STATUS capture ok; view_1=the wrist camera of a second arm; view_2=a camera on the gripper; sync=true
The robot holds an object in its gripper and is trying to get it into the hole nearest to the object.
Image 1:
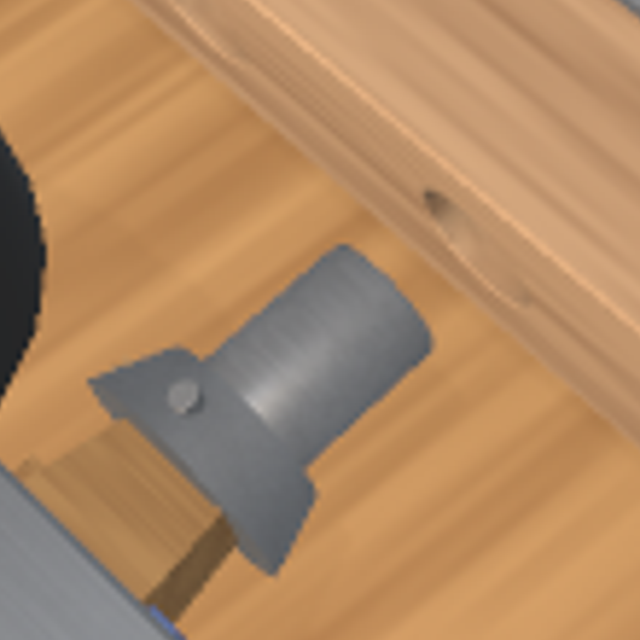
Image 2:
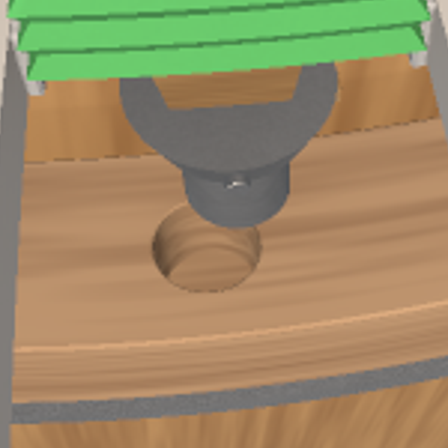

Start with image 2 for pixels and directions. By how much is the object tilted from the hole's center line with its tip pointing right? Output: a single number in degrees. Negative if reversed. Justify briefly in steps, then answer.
Tip at [237, 186]
30 mm back along its center line: [228, 82]
If it were straight, that would be at [230, 84]
The difference has a component of 2.3 px left
At about 7.18 px/mm, that's 2.3 / 7.18 = 0.3 mm
Its back end leans asin(0.3 / 30) = 1° that way, so its tip points right
Final answer: 1
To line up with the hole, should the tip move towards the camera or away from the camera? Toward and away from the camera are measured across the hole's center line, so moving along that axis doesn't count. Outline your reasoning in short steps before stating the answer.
Image 2: tip at [237, 186], hole at [206, 244]
Image 1: tip at [386, 295], hole at [476, 250]
Let g be the gap along the axis, d the offset away from image 2's camera, and s the offset to the right in image 2
s ≈ 6.0 mm
In image 2 it looks 9.1 mm out along the axis: 0.44 g + 0.9 d - 0.03 s = 9.1
In image 1 it looks 11.1 mm out along the axis: 0.97 g + 0.21 d + 0.1 s = 11.1
Solving: g = 9.6 mm, d = 5.6 mm
Final answer: Towards
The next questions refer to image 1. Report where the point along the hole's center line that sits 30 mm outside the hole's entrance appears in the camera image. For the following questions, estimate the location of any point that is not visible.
[274, 426]
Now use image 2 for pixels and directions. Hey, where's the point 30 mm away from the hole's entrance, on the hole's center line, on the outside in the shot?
[194, 155]
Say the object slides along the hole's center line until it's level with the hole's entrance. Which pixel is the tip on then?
[239, 213]
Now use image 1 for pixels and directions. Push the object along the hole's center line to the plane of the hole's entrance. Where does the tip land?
[448, 242]
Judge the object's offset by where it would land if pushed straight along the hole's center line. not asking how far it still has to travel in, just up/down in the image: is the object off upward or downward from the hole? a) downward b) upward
b
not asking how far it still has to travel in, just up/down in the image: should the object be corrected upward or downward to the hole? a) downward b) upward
a
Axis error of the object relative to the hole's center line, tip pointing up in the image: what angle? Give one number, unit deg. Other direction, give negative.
1
